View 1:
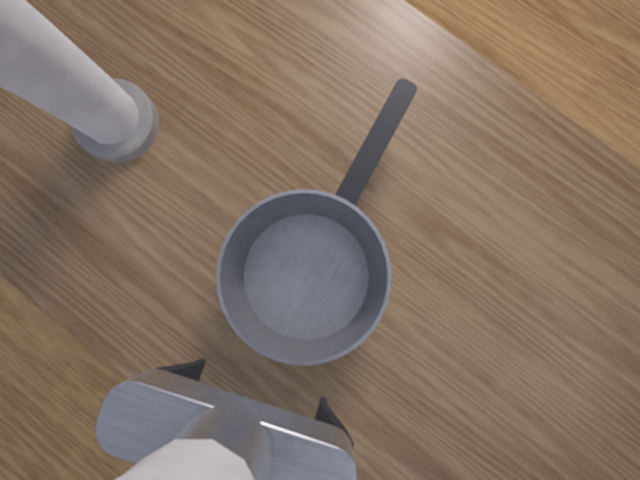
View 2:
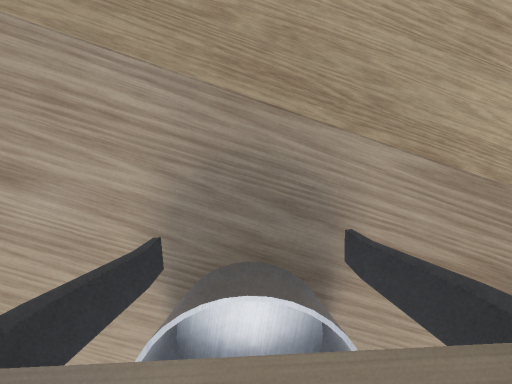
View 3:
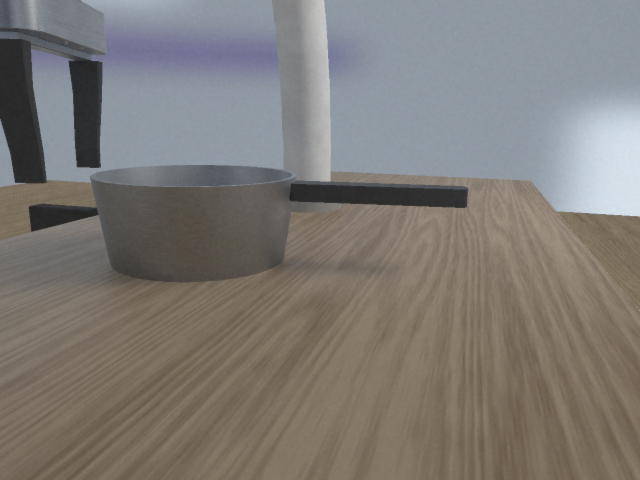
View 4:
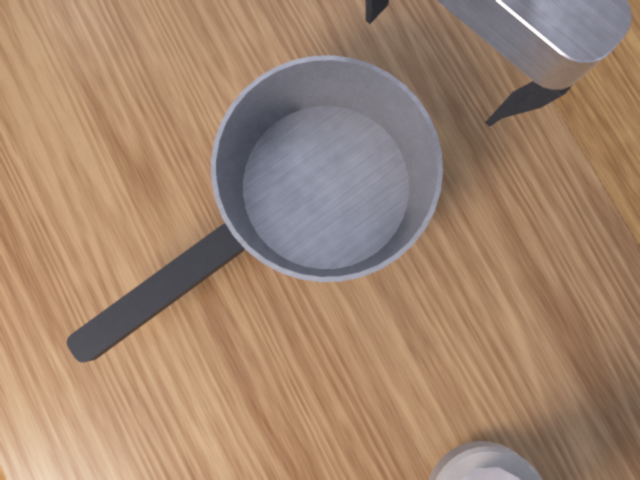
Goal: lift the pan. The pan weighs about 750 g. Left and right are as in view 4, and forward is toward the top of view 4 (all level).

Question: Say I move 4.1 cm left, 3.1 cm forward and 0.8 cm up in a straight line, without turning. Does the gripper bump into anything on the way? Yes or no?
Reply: No
